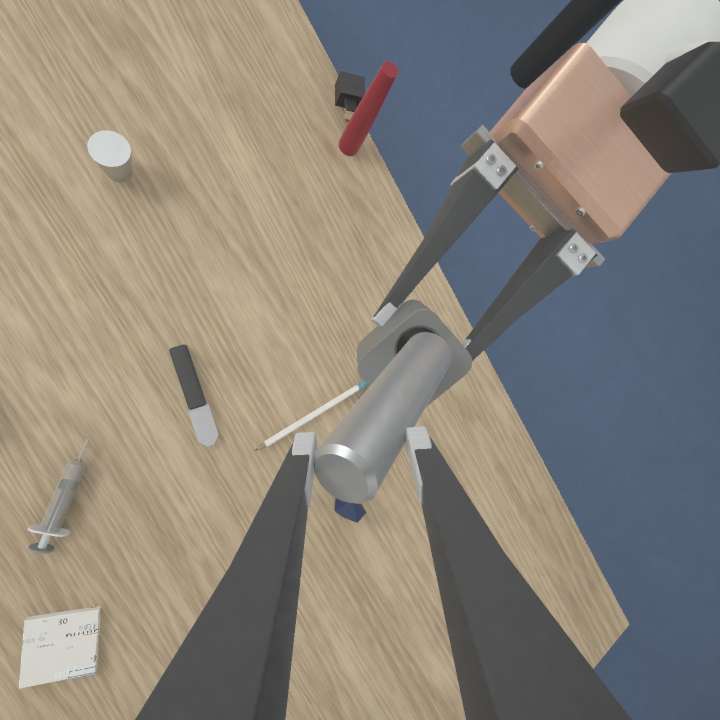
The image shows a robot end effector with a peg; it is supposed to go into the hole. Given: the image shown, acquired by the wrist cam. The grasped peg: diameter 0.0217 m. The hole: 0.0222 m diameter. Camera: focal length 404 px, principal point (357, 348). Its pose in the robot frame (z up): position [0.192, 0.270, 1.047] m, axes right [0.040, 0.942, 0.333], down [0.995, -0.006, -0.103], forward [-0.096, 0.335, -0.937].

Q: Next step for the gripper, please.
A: Swing the peg's tail end 26.9 deg right and 12.2 deg up in the image, pivoting on its tip. Move the peg 2.8 mm left and 2.1 mm down in the image. Then guide it straight in.
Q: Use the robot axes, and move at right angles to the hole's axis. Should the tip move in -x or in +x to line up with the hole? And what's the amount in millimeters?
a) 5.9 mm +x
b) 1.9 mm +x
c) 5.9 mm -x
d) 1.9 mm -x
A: b
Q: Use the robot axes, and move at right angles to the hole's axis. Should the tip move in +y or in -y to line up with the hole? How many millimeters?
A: -y, 2.5 mm
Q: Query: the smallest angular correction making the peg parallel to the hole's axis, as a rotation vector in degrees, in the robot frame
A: [-26, -14, 5]
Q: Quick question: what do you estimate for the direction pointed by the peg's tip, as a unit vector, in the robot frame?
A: [-0.47, 0.68, -0.55]
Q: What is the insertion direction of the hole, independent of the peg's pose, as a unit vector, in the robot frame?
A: [-0.34, 0.31, -0.89]
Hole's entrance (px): (419, 350)
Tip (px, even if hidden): (429, 352)
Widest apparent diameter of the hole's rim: 45 px
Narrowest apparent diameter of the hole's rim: 43 px
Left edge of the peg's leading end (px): (411, 348)
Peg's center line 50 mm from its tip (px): (388, 410)
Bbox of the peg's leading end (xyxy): [411, 334, 448, 369]
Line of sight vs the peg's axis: 31.1 deg
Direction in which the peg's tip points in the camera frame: [0.44, -0.42, 0.79]
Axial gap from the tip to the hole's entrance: 12.0 mm
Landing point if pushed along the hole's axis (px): (425, 346)
